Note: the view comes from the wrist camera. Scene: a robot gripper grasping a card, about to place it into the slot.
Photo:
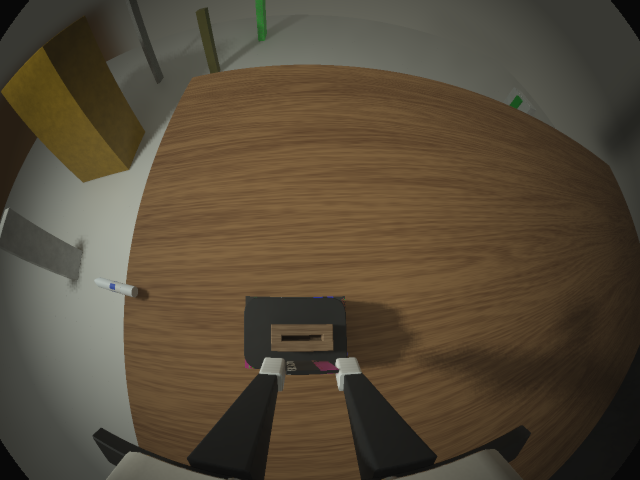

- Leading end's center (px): [305, 362]
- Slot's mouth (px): [302, 338]
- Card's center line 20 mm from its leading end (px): [309, 368]
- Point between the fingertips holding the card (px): [310, 367]
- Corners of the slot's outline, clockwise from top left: [281, 335], [322, 334], [322, 340], [281, 340]
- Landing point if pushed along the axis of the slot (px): [305, 359]

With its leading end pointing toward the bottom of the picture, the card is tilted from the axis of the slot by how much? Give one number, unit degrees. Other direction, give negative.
0

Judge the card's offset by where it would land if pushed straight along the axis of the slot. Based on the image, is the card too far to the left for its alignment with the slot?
No

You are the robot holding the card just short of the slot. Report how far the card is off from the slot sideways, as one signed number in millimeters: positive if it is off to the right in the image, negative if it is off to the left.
+2 mm

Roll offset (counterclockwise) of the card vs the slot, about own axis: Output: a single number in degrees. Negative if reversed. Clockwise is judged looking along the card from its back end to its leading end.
-1

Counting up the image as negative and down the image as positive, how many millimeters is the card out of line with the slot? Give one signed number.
+14 mm

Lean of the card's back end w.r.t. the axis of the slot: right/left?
Right

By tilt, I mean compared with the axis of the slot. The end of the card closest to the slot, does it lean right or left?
It leans left.
